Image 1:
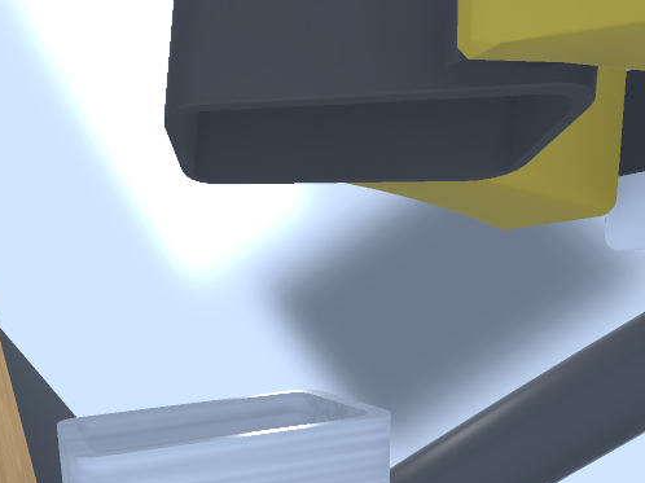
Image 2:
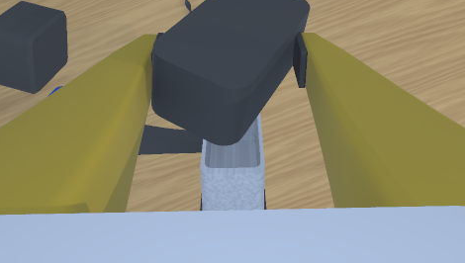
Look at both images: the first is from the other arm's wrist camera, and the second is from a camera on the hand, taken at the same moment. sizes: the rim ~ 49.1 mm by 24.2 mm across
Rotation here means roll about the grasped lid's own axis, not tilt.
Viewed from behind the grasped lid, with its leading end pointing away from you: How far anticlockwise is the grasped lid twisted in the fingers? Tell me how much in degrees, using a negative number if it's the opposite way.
-29

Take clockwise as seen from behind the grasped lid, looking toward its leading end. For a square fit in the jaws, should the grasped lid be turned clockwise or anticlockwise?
anticlockwise
